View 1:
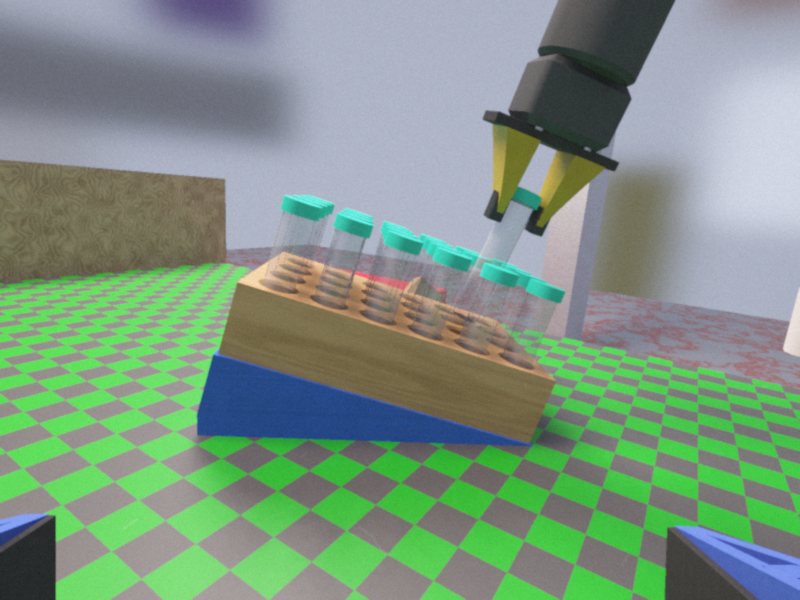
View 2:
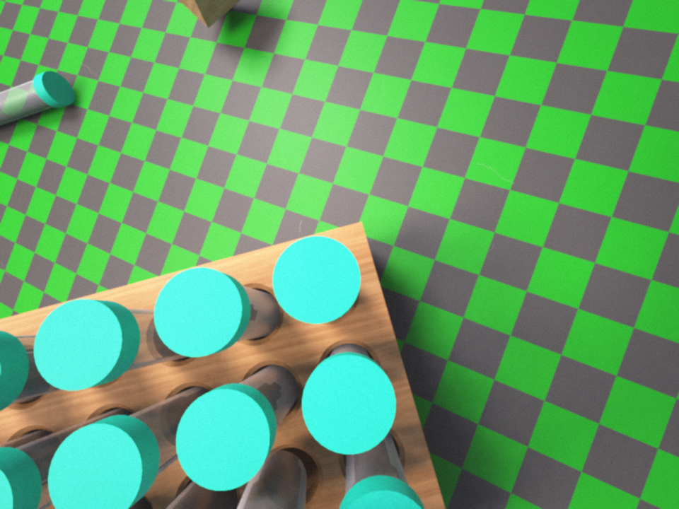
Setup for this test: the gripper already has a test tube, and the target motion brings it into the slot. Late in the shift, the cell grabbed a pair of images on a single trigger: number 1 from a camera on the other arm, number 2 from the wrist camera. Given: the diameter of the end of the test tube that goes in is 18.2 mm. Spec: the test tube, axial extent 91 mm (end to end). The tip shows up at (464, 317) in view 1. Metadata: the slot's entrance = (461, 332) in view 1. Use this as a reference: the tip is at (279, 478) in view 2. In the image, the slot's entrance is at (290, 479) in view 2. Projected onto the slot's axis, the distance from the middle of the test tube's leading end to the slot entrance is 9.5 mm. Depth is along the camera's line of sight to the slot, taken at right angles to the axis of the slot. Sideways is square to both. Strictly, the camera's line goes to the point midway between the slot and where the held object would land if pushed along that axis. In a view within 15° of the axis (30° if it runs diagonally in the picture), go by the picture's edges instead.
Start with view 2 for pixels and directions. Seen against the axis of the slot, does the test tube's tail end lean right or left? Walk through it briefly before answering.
Tip at (279, 478)
10 mm back along its center line: (276, 493)
If it were straight, that would be at (272, 493)
The difference has a component of 2.7 px right
At about 3.31 px/mm, that's 2.7 / 3.31 = 0.8 mm
Its tail end leans asin(0.8 / 10) = 5° that way, so its tip points left
=> right

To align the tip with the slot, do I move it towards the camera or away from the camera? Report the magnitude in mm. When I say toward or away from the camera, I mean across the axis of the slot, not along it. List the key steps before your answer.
View 2: tip at (279, 478), slot at (290, 479)
View 1: tip at (464, 317), slot at (461, 332)
Let g be the gap along the axis, d the offset away from view 2's camera, and s the offset to the right in view 2
s ≈ -3.5 mm
In view 2 it looks 0.9 mm out along the axis: 0.4 g + 0.92 d + 0.03 s = 0.9
In view 1 it looks 10.1 mm out along the axis: 0.98 g - 0.2 d - 0.08 s = 10.1
Solving: g = 9.4 mm, d = -3.0 mm
=> away, 3.0 mm

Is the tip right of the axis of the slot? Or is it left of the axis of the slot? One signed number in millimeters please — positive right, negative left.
-3.5
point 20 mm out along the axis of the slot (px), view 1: (472, 305)
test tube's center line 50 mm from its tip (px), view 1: (497, 250)
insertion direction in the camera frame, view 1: [-0.32, 0.93, 0.19]
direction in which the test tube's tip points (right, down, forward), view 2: [-0.06, 0.18, 0.98]
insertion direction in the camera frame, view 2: [0.03, 0.18, 0.98]
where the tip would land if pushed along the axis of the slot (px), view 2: (284, 467)
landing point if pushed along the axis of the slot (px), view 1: (459, 329)

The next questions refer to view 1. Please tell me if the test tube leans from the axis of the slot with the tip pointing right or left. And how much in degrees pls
left, 5 degrees
